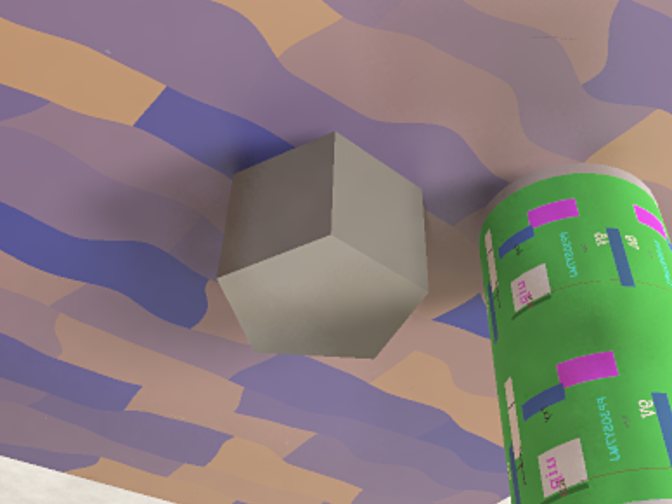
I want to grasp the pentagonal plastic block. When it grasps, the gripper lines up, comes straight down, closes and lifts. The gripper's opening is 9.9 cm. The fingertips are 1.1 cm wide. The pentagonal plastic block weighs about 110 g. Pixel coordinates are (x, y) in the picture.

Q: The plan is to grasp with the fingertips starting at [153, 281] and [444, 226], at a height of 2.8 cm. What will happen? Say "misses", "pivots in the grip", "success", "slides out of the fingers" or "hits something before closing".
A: success
